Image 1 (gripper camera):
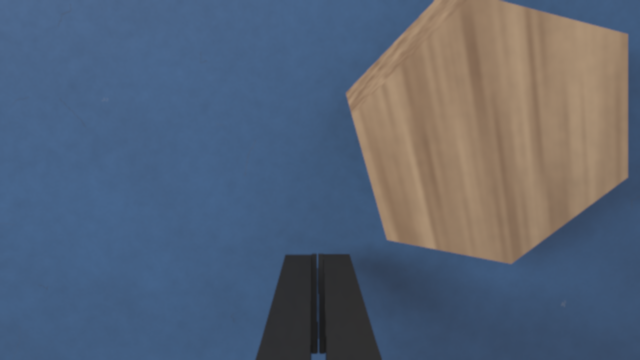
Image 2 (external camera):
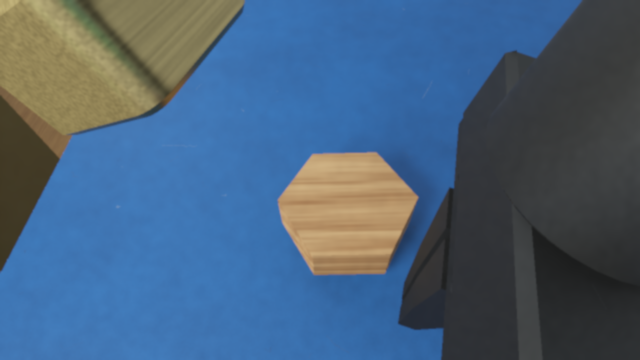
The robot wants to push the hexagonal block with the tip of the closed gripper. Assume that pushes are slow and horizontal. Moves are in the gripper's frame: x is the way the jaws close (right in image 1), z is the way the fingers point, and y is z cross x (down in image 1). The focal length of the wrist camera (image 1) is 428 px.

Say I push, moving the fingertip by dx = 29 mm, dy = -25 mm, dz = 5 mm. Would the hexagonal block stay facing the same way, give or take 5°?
Yes

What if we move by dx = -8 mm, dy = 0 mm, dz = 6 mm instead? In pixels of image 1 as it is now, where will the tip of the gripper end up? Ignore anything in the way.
[290, 245]
